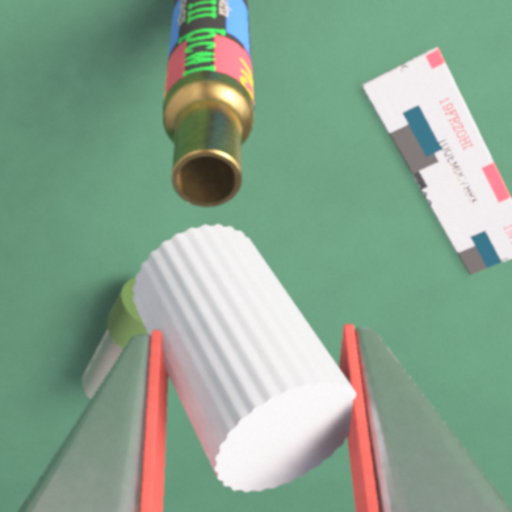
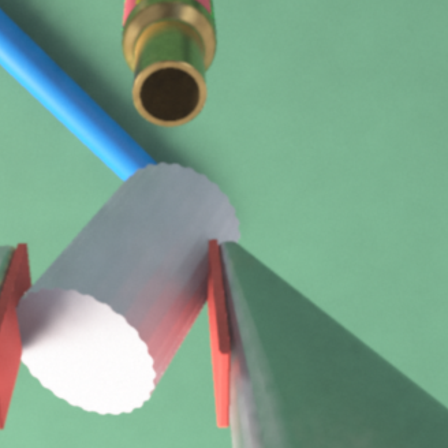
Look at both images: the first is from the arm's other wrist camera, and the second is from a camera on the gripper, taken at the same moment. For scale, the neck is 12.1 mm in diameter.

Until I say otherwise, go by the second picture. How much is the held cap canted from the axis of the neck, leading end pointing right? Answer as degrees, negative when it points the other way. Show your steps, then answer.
Leading end at (177, 221)
20 mm back along its center line: (114, 307)
If it were straight, that would be at (179, 319)
The difference has a component of 65.2 px left
At about 8.31 px/mm, that's 65.2 / 8.31 = 7.8 mm
Its tail end leans asin(7.8 / 20) = 23° that way, so its leading end points right
Answer: 23
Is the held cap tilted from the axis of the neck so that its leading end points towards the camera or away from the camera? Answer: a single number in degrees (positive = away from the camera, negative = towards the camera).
2
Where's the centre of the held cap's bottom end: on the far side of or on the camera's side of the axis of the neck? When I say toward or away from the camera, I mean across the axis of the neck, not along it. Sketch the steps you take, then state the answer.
The second picture: leading end at (177, 221), neck at (169, 95)
The first picture: leading end at (195, 277), neck at (206, 180)
Let g be the gap along the axis, d the offset away from the second picture's camera, and s the offset to the right in the second picture
s ≈ 0.9 mm
In the second picture it looks 17.3 mm out along the axis: 0.46 g + 0.89 d - 0.01 s = 17.3
In the first picture it looks 13.6 mm out along the axis: 0.59 g - 0.81 d + 0.06 s = 13.6
Solving: g = 29.0 mm, d = 4.4 mm
Answer: Far side
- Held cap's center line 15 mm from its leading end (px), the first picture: (240, 354)
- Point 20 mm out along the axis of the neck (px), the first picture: (204, 258)
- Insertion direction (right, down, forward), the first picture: [0.01, -0.64, 0.77]
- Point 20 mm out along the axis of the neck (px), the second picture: (170, 159)
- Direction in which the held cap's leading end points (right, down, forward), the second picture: [0.40, -0.54, 0.74]
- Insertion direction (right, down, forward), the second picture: [0.01, -0.61, 0.79]
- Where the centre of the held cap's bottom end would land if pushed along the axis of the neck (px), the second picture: (175, 118)
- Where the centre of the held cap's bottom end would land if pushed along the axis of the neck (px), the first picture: (199, 158)
